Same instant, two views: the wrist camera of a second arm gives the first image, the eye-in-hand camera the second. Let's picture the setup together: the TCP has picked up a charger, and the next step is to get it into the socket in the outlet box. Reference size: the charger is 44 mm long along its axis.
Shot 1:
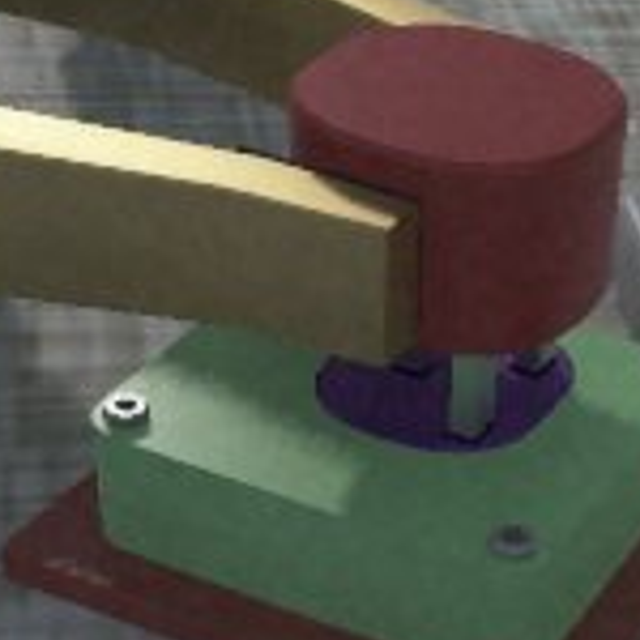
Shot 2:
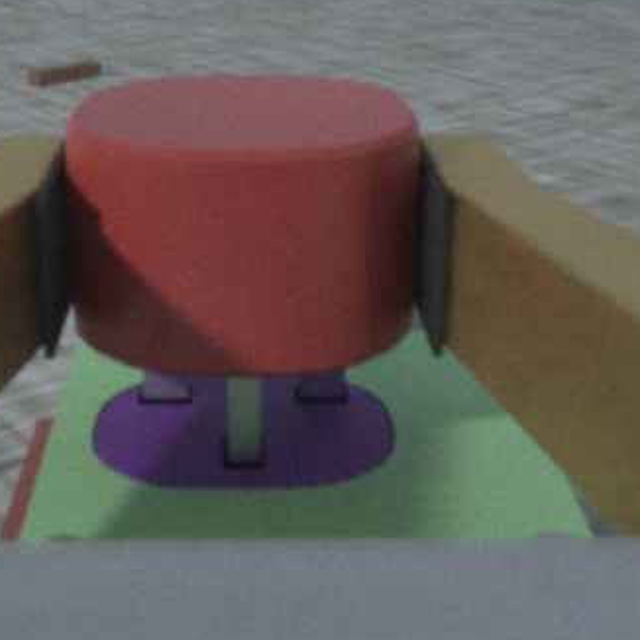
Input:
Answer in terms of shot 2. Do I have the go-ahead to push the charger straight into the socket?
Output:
Yes. It's lined up and straight, so slide it straight in.
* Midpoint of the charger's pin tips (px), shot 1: (447, 377)
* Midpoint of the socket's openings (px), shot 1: (446, 377)
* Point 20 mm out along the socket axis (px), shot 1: (452, 254)
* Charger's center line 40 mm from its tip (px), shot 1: (460, 116)
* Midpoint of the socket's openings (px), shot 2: (243, 425)
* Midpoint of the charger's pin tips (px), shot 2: (244, 423)
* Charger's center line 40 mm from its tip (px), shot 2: (242, 137)
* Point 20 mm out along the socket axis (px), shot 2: (242, 286)
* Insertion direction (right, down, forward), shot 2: [0.00, 0.96, 0.30]
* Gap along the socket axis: 0.2 mm
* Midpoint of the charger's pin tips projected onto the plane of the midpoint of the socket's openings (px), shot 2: (244, 425)
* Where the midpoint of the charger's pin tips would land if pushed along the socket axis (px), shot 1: (447, 377)
